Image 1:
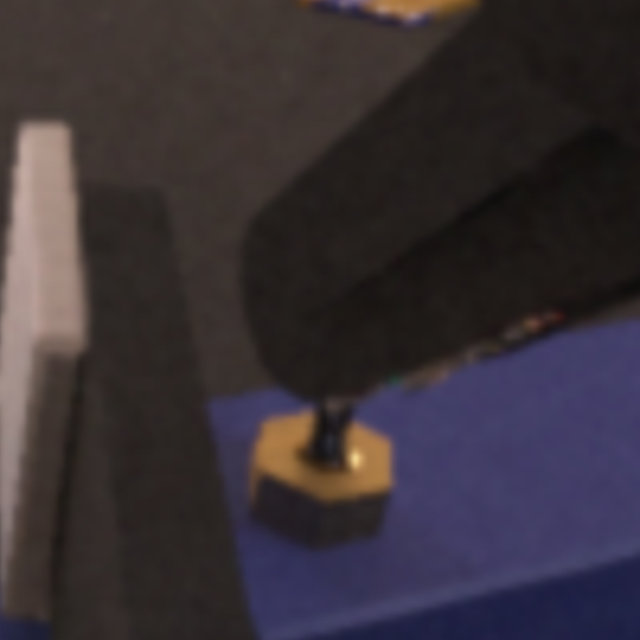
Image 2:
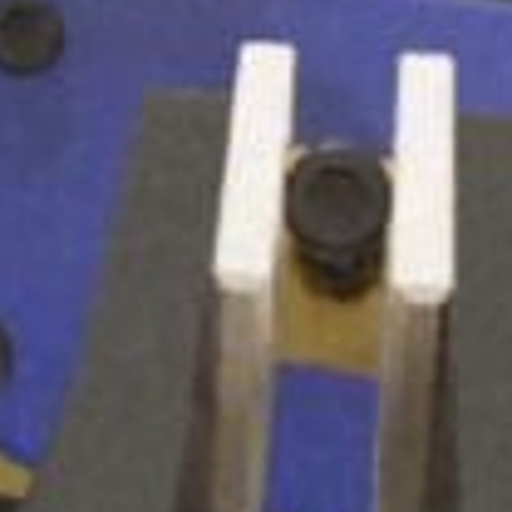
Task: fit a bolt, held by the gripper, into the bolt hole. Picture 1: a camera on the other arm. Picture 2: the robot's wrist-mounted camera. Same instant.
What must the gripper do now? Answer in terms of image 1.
It's lined up and straight, so slide it straight in.
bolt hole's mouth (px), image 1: [326, 454]
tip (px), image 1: [324, 453]
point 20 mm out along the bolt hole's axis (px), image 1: [378, 228]
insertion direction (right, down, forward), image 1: [-0.07, 0.83, 0.55]
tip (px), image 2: [336, 257]
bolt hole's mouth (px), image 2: [340, 257]
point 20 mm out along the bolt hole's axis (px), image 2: [345, 198]
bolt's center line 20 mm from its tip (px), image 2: [337, 197]
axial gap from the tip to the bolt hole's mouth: 0.2 mm
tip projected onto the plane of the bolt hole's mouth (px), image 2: [336, 257]
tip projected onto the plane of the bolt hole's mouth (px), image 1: [324, 455]
